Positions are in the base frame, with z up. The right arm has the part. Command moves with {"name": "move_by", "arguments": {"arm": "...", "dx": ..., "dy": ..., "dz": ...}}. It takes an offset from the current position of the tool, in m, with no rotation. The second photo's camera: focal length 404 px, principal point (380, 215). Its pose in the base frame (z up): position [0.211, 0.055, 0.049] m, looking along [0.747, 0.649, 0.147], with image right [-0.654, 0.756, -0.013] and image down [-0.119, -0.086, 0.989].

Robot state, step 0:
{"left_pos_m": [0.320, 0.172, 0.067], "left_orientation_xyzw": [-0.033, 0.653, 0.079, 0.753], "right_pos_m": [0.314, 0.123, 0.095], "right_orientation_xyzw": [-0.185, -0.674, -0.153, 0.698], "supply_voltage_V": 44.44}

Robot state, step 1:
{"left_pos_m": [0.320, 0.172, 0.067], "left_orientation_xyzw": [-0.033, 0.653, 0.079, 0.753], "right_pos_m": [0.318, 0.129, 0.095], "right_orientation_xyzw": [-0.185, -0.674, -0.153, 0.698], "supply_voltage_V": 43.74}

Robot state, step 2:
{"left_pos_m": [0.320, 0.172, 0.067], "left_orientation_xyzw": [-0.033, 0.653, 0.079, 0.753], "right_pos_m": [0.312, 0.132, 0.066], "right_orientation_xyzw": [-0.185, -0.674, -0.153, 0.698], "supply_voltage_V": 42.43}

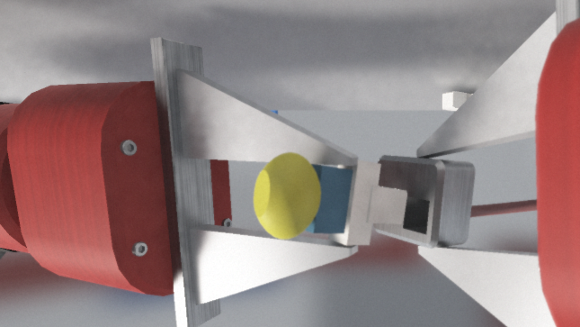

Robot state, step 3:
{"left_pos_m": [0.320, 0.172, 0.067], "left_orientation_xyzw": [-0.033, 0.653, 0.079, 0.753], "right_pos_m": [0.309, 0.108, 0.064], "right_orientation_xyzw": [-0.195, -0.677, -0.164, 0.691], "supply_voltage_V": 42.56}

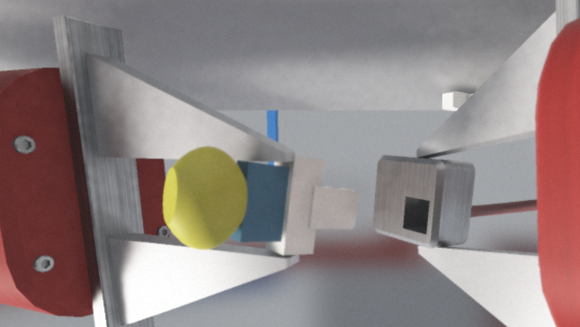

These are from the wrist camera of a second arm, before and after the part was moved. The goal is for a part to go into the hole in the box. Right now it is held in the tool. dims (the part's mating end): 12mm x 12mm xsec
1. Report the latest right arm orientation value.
[-0.195, -0.677, -0.164, 0.691]
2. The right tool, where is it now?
[0.309, 0.108, 0.064]
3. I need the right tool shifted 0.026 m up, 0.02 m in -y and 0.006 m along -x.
{"name": "move_by", "arguments": {"arm": "right", "dx": -0.006, "dy": -0.020, "dz": 0.026}}
